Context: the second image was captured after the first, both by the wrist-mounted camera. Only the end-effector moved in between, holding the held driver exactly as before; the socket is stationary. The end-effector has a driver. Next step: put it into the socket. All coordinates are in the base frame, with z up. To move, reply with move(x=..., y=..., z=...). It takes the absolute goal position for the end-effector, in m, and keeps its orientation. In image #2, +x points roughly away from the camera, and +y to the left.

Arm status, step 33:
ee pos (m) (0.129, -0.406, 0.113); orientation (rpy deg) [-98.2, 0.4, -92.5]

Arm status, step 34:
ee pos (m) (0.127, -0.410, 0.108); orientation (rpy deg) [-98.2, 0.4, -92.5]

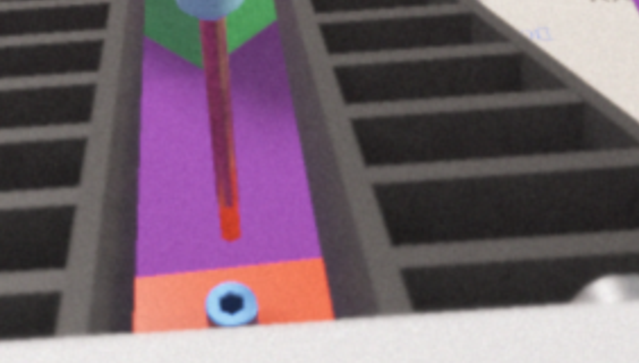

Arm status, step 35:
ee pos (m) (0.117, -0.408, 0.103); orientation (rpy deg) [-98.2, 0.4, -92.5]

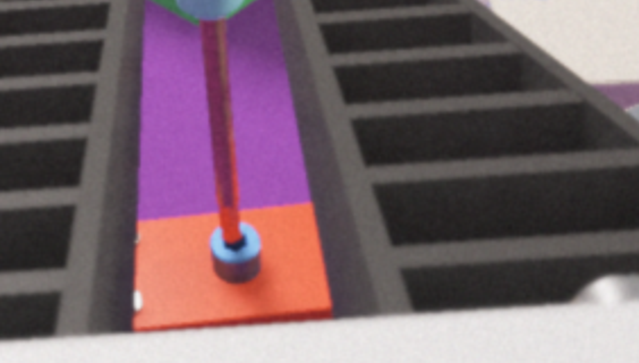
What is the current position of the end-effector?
(0.117, -0.408, 0.103)
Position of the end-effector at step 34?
(0.127, -0.410, 0.108)
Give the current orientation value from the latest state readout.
[-98.2, 0.4, -92.5]
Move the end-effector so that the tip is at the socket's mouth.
move(x=0.119, y=-0.409, z=0.099)
